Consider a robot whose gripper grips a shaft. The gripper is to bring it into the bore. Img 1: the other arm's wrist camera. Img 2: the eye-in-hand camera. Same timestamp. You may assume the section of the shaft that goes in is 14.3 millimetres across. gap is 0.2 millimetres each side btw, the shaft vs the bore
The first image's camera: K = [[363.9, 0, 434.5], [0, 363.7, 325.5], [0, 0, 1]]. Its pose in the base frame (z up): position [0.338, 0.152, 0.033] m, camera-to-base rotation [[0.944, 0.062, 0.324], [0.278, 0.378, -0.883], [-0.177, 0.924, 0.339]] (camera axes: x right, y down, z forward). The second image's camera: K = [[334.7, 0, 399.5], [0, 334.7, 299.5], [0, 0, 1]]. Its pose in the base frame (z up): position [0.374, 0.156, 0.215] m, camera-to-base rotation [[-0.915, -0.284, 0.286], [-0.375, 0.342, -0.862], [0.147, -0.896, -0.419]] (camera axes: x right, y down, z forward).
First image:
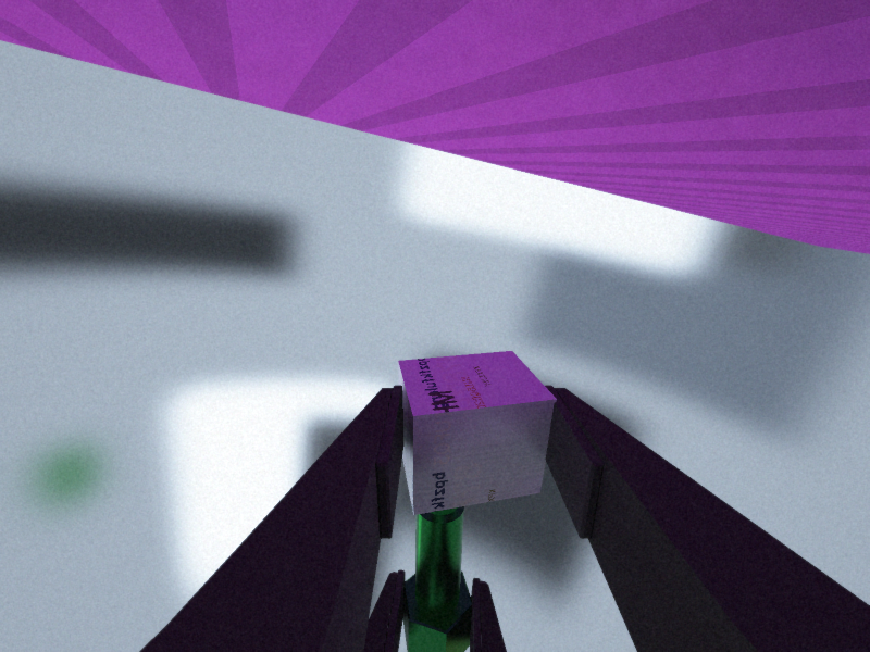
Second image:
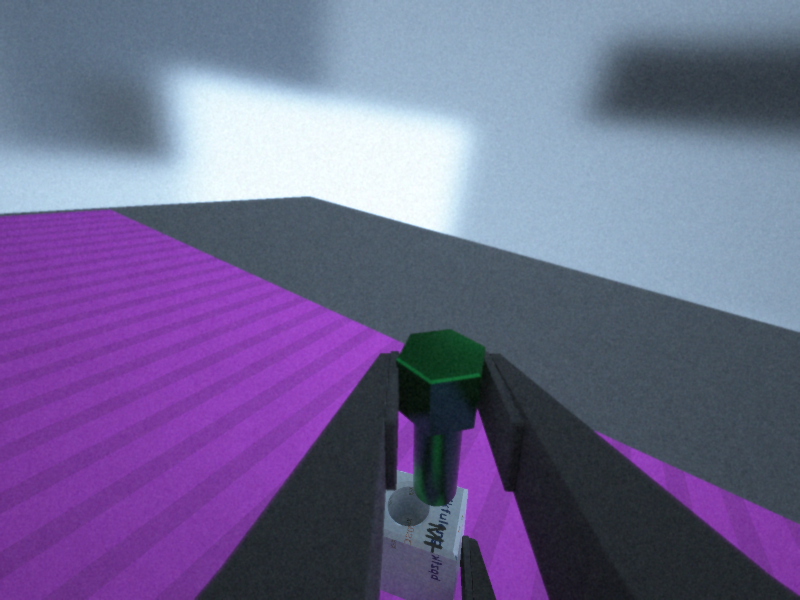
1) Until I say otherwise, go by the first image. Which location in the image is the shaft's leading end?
(440, 499)
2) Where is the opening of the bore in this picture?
(471, 470)
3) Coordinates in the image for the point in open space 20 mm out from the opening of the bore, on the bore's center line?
(467, 520)
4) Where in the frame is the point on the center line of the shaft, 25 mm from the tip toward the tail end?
(438, 565)
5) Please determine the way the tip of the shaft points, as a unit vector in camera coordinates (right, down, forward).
[0.02, -0.96, -0.29]
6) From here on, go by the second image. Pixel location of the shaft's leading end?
(434, 487)
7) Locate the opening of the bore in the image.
(408, 502)
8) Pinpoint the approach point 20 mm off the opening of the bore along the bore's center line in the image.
(408, 459)
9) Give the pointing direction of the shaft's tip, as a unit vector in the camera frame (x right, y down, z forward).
[0.01, 0.89, 0.46]
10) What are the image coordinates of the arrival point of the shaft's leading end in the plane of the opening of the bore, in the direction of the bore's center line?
(433, 508)
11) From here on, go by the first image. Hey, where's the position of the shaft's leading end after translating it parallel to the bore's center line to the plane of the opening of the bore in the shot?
(441, 473)
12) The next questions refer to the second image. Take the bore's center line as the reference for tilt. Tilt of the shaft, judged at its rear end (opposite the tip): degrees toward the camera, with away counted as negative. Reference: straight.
6.1°
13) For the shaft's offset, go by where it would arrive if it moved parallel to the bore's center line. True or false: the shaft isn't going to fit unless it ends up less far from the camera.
False
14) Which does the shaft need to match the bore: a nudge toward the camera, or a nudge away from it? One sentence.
It needs a nudge away from the camera.
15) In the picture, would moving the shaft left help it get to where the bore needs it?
Yes
